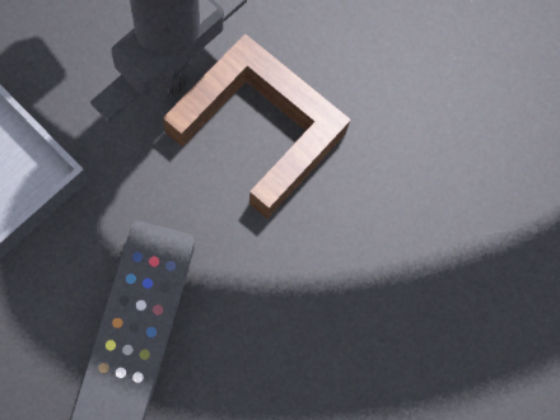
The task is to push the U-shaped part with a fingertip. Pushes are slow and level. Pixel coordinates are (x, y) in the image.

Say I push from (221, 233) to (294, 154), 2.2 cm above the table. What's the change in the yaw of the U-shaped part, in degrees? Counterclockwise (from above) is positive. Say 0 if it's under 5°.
28
